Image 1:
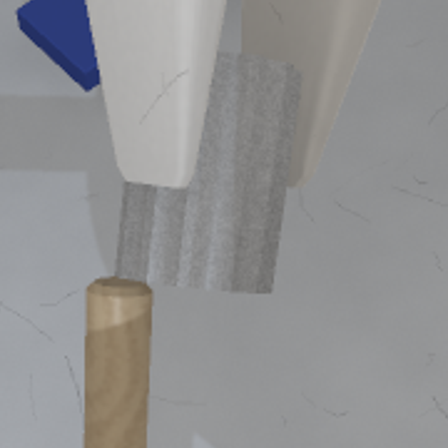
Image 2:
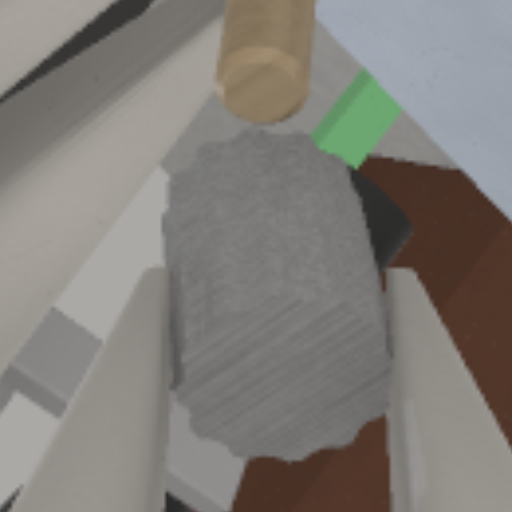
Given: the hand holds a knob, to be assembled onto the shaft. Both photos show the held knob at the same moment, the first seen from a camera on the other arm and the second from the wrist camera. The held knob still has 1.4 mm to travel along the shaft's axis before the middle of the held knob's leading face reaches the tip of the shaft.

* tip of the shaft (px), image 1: (119, 282)
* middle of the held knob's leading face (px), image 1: (192, 284)
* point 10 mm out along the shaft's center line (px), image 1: (122, 182)
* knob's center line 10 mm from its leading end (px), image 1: (205, 177)
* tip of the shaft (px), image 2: (261, 92)
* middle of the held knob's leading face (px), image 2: (260, 210)
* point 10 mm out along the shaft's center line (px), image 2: (251, 176)
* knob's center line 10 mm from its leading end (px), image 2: (273, 291)
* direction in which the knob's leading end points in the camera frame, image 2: [-0.12, -0.62, 0.77]
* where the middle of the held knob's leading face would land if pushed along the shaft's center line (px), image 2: (261, 198)
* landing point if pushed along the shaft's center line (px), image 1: (191, 299)
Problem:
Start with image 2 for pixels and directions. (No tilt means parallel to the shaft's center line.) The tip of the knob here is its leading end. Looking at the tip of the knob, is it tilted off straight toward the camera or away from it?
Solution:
Away
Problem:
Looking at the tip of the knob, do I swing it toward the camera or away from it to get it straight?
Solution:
Toward
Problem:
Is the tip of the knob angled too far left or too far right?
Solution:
Too far left
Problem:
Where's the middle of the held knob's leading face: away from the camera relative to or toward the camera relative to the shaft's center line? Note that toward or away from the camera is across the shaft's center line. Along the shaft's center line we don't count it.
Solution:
away
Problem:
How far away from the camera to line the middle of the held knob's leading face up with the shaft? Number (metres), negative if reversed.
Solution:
-0.0102
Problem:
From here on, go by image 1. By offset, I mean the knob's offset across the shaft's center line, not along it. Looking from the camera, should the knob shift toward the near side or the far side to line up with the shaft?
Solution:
Far side
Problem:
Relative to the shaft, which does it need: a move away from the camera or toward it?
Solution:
away
